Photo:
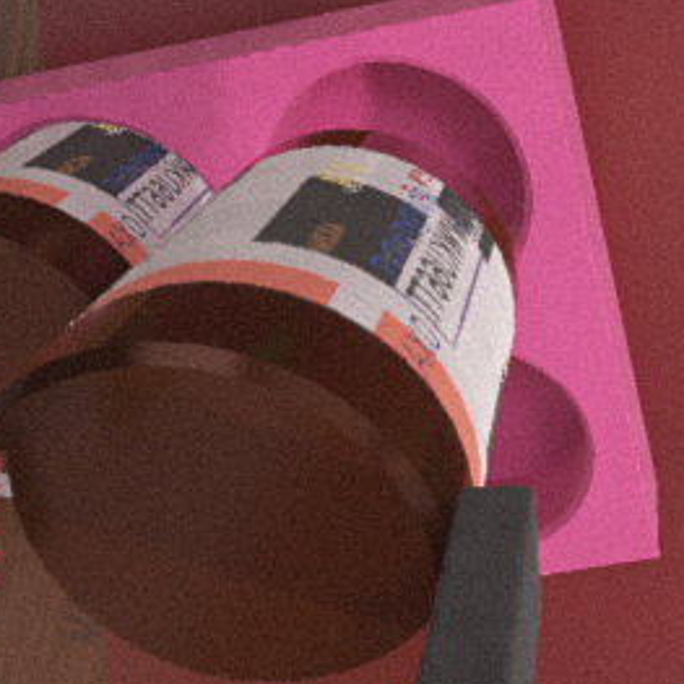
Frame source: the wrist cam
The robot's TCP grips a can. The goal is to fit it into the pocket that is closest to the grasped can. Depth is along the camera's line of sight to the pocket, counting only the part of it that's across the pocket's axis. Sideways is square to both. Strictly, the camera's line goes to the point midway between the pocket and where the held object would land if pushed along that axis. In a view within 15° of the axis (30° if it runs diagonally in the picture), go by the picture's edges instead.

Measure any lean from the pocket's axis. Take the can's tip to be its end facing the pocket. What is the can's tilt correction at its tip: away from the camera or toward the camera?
The tip needs 3° toward the camera.
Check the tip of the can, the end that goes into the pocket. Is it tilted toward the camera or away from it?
Away from it
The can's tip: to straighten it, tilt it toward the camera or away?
Toward, by 3°.
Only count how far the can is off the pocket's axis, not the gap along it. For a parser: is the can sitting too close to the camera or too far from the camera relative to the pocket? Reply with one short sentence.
It is too close to the camera.
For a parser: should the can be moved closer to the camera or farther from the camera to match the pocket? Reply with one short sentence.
It should be moved farther from the camera.
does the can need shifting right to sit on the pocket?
no
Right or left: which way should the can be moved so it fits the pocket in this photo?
left
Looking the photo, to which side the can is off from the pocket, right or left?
Right
